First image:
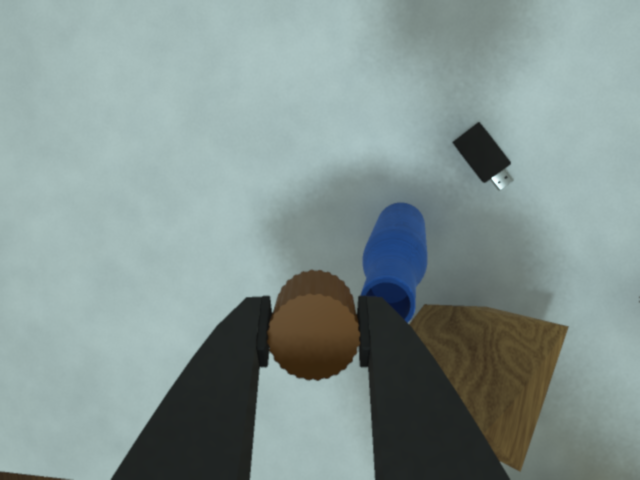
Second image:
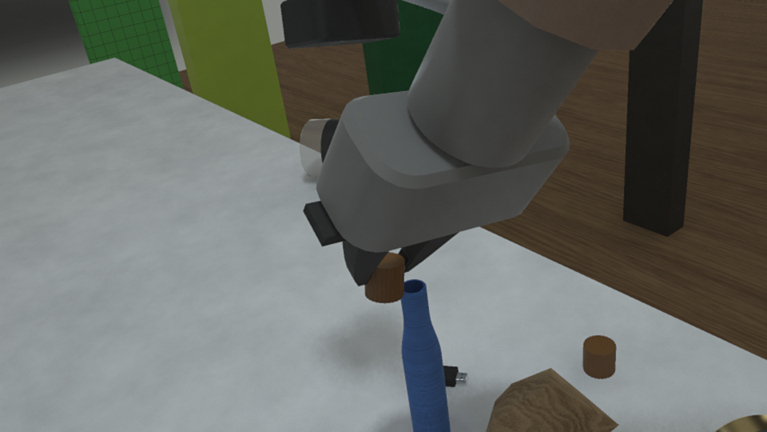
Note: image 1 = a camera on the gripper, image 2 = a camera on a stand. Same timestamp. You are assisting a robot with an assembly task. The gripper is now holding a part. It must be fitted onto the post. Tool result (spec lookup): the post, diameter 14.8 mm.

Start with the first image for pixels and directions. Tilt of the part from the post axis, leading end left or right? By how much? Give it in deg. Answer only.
9.8 degrees left
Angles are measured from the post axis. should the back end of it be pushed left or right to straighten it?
left
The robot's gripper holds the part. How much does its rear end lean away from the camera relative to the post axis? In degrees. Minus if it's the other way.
-4.2
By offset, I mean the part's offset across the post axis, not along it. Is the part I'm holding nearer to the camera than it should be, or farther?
It's farther than it should be.
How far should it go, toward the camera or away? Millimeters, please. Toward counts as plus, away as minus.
+6.3 mm
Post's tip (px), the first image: (386, 304)
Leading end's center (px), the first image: (315, 307)
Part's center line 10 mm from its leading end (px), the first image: (314, 321)
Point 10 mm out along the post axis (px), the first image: (384, 318)
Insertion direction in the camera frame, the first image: [0.19, -0.21, 0.96]
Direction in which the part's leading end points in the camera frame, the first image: [0.00, -0.20, 0.98]
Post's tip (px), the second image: (412, 286)
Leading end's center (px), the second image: (384, 294)
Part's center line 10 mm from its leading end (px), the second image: (384, 276)
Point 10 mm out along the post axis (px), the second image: (410, 271)
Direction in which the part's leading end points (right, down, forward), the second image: [-0.01, 0.93, 0.36]
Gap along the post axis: 4.6 mm
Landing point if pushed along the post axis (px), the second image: (385, 301)
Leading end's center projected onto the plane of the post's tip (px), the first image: (318, 301)
